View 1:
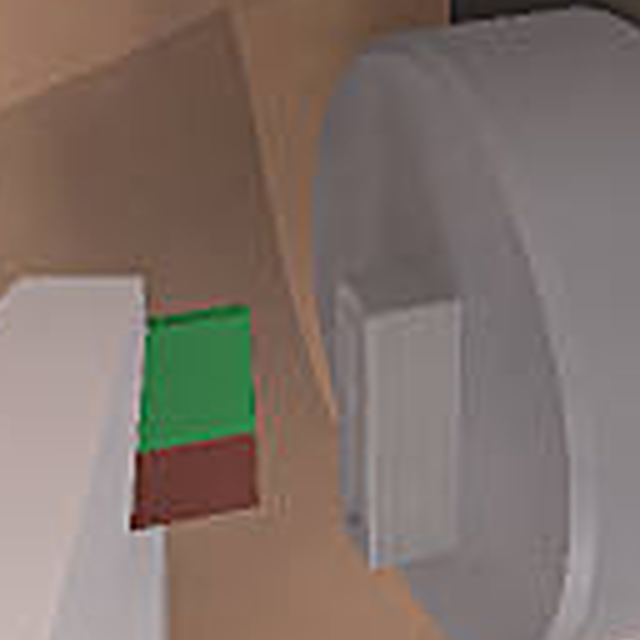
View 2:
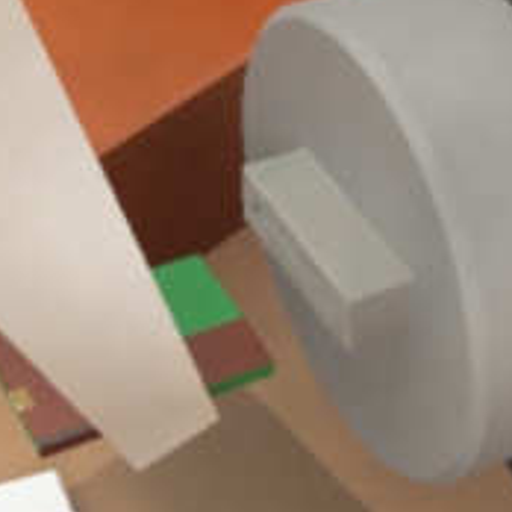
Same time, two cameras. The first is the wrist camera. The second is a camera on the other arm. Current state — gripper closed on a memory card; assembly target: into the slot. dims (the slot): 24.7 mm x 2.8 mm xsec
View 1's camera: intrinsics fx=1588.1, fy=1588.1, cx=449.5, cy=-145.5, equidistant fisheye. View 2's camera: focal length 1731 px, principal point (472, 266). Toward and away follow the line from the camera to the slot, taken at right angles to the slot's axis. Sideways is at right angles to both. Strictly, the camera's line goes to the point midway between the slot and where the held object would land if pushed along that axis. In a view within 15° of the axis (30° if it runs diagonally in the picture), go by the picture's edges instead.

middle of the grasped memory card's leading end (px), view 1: (252, 407)
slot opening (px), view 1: (351, 428)
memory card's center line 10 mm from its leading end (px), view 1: (158, 425)
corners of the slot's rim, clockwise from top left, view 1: (345, 317), (355, 331), (358, 531), (348, 516)
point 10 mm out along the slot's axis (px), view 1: (257, 448)
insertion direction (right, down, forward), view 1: [0.91, -0.08, 0.40]
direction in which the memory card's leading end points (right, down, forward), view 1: [0.91, -0.08, 0.40]
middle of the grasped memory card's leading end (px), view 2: (236, 312)
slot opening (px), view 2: (292, 256)
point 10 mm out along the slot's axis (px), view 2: (224, 279)
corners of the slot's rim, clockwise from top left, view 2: (252, 196), (335, 304), (335, 320), (252, 212)
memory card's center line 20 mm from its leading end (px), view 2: (95, 360)
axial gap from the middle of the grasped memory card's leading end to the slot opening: 8.3 mm
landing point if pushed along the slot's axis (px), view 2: (291, 293)
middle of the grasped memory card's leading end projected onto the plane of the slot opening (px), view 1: (328, 392)

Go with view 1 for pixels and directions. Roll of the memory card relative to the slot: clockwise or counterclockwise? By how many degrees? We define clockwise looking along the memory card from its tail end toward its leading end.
0 degrees

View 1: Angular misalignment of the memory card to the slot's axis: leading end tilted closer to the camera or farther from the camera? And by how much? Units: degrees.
0 degrees

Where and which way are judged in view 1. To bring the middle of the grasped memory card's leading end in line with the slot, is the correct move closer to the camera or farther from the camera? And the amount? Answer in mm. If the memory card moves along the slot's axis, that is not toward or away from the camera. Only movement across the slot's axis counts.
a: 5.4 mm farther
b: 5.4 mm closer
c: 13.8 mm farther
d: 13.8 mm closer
b

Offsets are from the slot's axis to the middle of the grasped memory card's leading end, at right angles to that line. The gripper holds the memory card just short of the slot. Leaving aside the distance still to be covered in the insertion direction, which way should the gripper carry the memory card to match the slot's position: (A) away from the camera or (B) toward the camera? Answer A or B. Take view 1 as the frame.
B
